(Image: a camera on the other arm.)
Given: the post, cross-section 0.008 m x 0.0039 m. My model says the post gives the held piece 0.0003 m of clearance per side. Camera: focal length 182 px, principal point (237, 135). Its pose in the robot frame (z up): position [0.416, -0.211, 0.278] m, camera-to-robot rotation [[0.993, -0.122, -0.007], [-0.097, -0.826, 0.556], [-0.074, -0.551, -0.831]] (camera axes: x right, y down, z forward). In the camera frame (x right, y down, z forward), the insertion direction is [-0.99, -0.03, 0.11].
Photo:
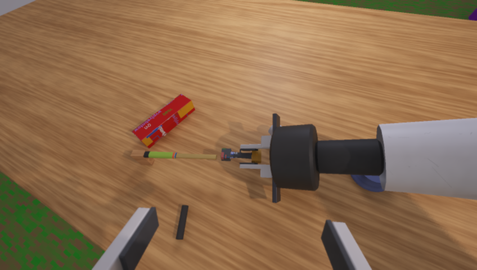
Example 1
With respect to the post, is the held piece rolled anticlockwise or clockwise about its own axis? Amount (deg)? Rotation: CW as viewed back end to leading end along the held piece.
Can't tell exactly from this view: probably between 19° clockwise and 25° anticlockwise. I'd look again from closer, or from another side.
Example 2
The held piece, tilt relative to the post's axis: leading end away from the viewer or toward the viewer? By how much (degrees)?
3° toward
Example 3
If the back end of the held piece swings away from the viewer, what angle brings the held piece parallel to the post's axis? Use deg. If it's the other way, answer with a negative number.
-3
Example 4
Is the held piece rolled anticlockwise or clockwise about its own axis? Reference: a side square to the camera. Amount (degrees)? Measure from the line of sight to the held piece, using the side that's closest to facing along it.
Can't tell exactly from this view: probably between 40° clockwise and 4° anticlockwise. A closer look or another angle would help.
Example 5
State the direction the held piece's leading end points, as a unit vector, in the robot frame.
[-0.99, 0.16, 0.05]
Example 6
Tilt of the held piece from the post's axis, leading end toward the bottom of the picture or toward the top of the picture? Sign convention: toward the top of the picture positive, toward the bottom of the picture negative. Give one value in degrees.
0
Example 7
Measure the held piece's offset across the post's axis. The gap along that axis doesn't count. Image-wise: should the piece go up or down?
Down
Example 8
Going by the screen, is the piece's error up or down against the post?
The error is up on the screen.
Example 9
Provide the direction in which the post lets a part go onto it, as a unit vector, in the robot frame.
[-0.98, 0.18, 0.00]
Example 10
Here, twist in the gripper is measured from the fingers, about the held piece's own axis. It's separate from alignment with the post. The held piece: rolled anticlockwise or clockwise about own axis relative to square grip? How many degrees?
Can't tell exactly from this view: somewhere between 59° clockwise and 15° clockwise. A closer look or another angle would help.
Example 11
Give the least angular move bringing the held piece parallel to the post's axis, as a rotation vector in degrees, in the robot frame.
[-1, -3, -1]
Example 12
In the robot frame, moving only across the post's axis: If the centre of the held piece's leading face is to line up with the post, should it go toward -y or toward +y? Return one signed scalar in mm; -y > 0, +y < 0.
4
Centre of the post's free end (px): (216, 157)
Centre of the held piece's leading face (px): (221, 154)
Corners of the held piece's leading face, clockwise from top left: (221, 147), (222, 151), (221, 161), (220, 157)
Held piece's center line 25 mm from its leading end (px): (238, 155)
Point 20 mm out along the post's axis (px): (229, 157)
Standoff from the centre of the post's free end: 7 mm
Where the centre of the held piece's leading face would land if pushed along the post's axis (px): (216, 154)
